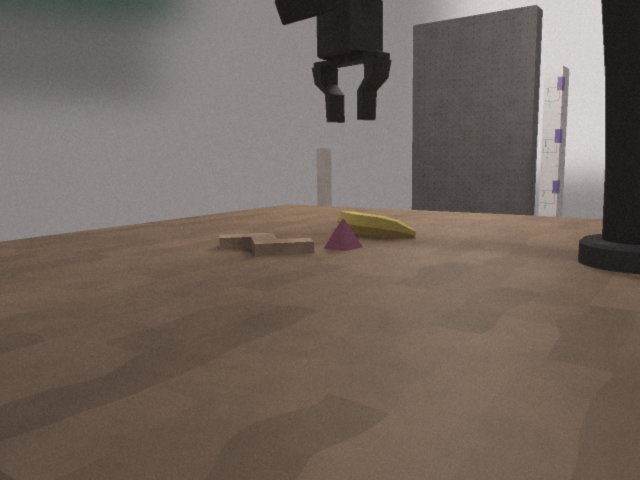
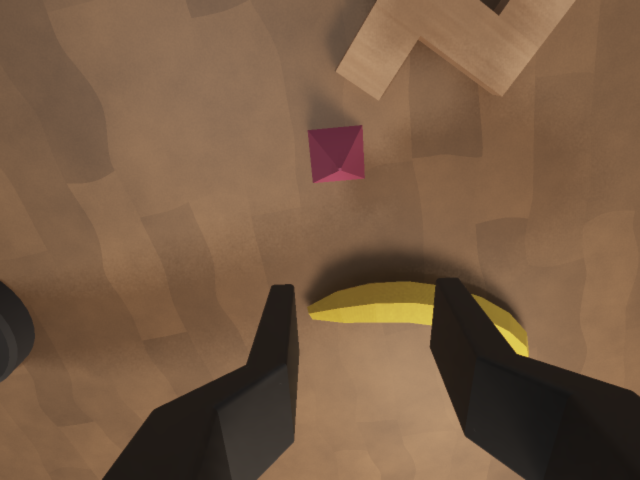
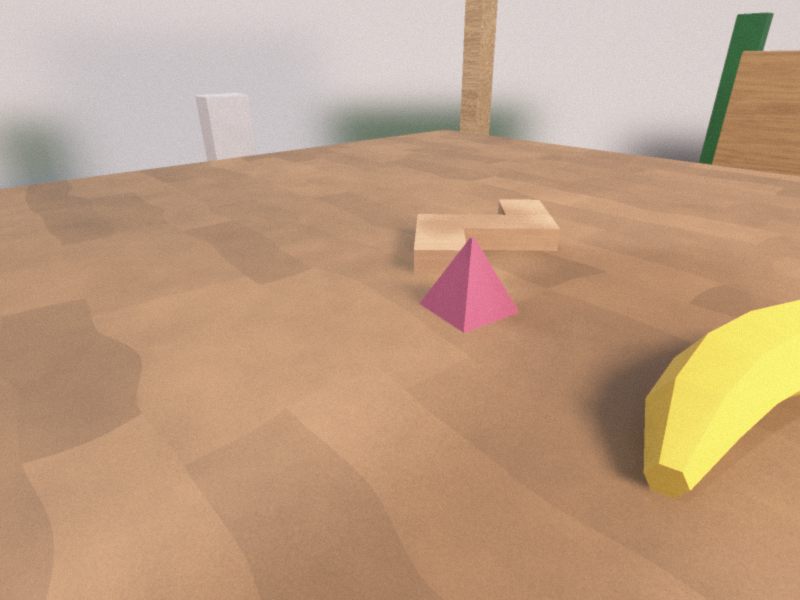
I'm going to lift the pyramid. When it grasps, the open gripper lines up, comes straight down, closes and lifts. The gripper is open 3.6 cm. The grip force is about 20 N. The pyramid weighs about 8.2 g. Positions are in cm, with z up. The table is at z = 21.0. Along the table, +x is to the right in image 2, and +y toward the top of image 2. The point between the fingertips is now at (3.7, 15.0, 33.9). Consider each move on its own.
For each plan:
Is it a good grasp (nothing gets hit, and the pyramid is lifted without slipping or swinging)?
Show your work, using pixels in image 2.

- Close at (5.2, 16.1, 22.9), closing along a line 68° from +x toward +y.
Open fingertips: (357, 200) and (387, 135)
Their height above the table: 1.9 cm
Way in: clear.
The fingers overlap it by 0.4 cm from their tips.
They only catch its edge, so the first finger pushes it aside.
Answer: No.

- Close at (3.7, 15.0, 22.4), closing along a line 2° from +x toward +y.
Open fingertips: (306, 189) and (374, 186)
Their height above the table: 1.4 cm
Way in: clear.
The fingers overlap it by 1.2 cm from their tips.
Width at the pads: 1.5 cm
Once gripped, the pads press on it about 25° from head-on.
Weight: about 8.2 g
Center of mass: (337, 158), 0.5 cm horizontally from the middle of where it's gripped
The pads can hold that.
Answer: Yes.

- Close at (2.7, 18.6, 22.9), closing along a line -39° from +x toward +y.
Open fingertips: (291, 92) and (349, 141)
Their height above the table: 1.9 cm
Way in: a finger hits the pyramid at (341, 167).
Answer: No.
